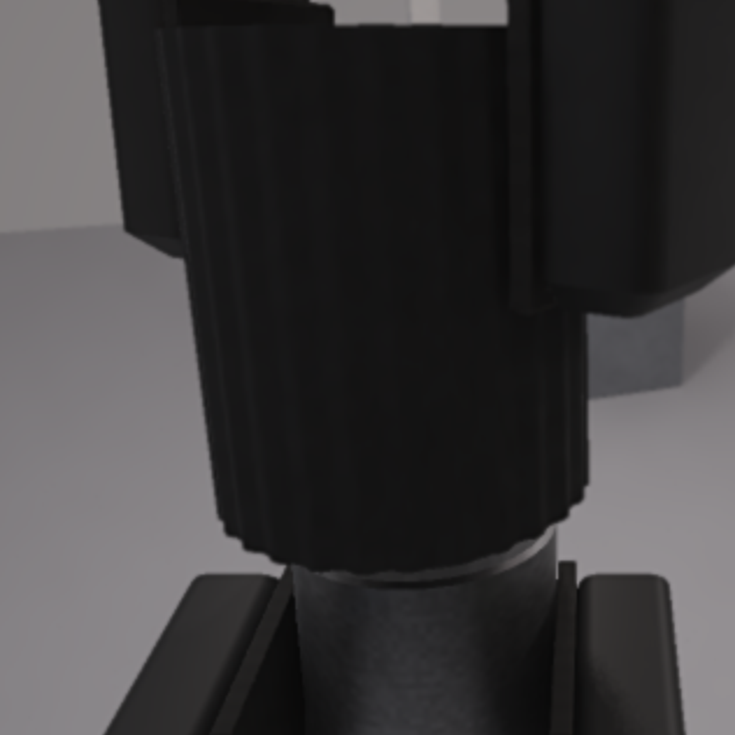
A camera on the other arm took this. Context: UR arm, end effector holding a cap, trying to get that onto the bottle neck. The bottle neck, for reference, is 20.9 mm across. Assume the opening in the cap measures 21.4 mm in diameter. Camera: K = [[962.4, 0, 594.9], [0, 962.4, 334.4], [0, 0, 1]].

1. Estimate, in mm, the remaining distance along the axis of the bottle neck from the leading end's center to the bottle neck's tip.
5.7 mm

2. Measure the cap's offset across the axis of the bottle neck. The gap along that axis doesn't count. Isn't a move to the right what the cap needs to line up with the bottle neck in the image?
Yes

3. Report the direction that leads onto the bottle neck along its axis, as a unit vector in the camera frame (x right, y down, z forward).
[0.00, 0.96, 0.26]

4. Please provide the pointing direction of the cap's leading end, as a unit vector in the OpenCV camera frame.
[0.01, 0.96, 0.28]

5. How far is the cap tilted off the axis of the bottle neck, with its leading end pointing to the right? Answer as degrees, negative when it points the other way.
1

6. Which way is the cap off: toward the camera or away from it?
Toward the camera, 5.8 mm.

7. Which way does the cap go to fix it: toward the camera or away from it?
Away from the camera, 5.8 mm.

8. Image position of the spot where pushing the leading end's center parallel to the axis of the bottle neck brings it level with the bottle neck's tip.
x=413, y=553

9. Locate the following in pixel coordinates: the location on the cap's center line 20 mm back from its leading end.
x=390, y=206

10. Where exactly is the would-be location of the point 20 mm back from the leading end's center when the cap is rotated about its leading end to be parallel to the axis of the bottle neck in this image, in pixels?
x=394, y=205

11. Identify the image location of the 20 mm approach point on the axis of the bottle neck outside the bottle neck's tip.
x=413, y=271

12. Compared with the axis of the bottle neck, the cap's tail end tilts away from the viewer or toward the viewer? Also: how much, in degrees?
1 degree toward

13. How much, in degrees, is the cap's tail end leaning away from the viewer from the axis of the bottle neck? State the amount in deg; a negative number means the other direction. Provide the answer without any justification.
-1

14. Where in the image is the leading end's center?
x=409, y=481

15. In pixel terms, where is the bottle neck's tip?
x=425, y=517

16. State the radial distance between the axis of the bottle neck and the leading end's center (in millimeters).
5.9
